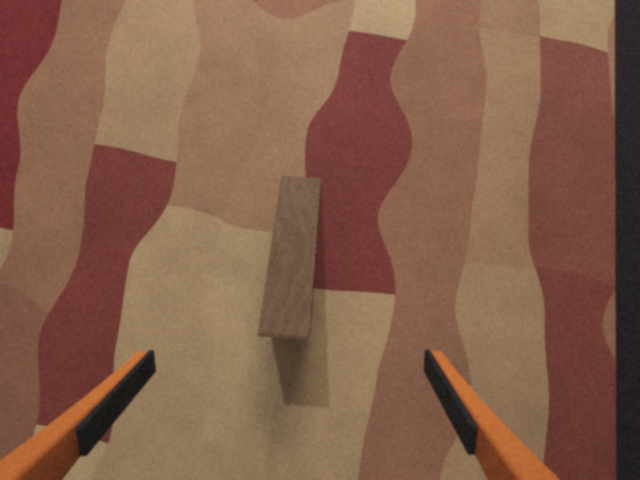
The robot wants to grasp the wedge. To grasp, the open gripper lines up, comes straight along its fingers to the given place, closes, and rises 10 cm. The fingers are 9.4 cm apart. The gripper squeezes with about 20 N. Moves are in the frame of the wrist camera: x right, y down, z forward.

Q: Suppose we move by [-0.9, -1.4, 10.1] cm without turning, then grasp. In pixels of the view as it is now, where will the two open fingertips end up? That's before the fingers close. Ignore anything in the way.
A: [217, 282] and [361, 282]

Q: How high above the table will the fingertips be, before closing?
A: 0.8 cm

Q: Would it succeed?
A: Yes.

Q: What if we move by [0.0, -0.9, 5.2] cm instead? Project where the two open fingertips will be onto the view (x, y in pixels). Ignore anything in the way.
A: [206, 306] and [392, 306]

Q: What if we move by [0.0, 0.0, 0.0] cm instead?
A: [156, 359] and [423, 359]

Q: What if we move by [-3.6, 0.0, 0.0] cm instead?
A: [53, 360] and [322, 359]

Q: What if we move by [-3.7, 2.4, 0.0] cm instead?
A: [50, 429] and [319, 428]

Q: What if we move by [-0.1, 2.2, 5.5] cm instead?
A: [205, 364] and [387, 363]

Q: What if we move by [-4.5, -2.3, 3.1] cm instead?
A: [87, 283] and [300, 283]

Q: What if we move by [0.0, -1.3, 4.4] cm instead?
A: [200, 300] and [395, 299]
